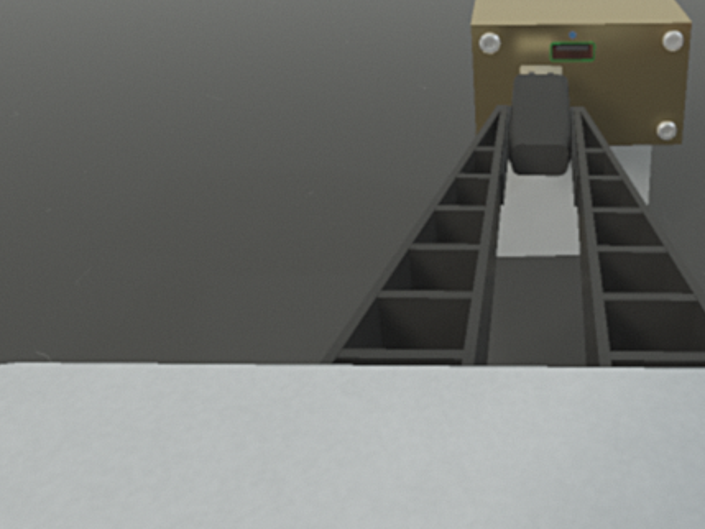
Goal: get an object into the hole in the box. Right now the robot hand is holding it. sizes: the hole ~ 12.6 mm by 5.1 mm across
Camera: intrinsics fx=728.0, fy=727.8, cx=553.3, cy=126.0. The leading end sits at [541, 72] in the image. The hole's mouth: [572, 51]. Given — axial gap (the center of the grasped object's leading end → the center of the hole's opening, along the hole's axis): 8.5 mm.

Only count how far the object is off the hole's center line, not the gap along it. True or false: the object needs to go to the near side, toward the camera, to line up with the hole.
True
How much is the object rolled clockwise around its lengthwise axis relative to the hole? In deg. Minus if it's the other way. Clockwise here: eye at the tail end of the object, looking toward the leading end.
1
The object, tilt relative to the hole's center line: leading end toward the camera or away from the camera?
toward
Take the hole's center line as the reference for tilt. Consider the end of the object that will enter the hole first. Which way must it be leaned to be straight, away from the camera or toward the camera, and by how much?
Away from the camera, 2°
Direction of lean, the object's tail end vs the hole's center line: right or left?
left
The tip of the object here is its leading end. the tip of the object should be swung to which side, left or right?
left
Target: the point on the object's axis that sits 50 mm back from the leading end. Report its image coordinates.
[539, 154]
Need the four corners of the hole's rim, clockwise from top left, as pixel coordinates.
[551, 44], [593, 43], [592, 59], [551, 59]
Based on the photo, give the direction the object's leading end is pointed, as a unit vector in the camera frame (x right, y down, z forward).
[-0.01, -0.45, 0.89]
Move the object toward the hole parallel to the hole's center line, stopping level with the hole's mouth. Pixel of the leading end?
[540, 63]
